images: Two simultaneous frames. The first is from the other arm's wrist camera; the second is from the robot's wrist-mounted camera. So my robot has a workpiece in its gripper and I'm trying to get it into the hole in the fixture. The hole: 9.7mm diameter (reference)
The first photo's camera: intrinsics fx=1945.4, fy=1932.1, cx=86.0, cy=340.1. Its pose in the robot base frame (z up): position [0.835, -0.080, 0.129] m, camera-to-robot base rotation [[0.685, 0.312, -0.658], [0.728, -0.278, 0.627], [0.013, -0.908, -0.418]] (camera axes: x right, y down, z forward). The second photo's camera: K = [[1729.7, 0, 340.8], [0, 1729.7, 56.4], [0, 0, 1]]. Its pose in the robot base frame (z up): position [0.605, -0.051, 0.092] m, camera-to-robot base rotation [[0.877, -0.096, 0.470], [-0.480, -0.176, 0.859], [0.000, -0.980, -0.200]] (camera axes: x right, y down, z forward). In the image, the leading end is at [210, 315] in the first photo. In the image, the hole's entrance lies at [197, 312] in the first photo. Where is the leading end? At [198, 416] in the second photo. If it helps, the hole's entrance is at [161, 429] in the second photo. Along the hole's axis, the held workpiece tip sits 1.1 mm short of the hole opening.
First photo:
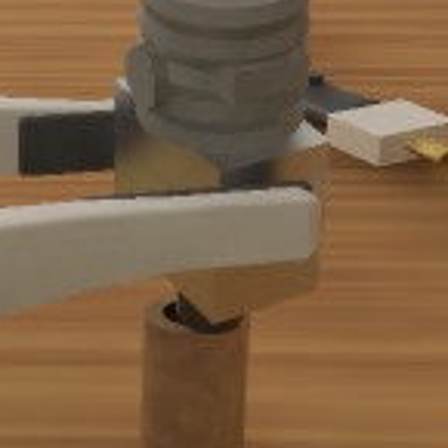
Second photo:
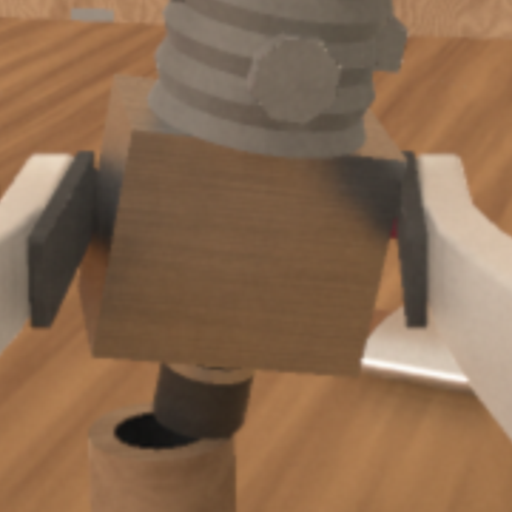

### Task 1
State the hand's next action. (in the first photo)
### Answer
Tilt the workpiece's rear end 12 degrees further from the camera, pivoting on its leading end. Move the workpiece 2 mm to the left and 3 mm further from the camera. Then push it straight in.
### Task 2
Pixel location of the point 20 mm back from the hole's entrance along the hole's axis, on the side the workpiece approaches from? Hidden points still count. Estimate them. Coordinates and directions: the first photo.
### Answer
[202, 176]
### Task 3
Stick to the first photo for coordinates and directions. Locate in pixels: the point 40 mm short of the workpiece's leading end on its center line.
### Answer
[221, 56]
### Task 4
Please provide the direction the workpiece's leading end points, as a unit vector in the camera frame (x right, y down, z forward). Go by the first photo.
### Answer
[0.00, 0.80, 0.60]
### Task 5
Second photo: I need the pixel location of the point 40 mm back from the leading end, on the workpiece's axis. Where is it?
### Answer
[272, 41]
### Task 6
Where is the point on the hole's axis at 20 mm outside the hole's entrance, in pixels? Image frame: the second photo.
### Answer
[157, 239]
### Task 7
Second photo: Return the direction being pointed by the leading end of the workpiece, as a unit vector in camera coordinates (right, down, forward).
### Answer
[-0.20, 0.94, 0.26]
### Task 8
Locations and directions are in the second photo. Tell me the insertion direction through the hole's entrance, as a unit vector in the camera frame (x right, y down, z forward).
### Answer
[0.00, 0.98, 0.20]
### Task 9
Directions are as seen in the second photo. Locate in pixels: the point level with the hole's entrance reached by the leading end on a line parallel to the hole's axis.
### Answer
[198, 426]
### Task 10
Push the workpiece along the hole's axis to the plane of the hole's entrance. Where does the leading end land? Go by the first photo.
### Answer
[210, 322]
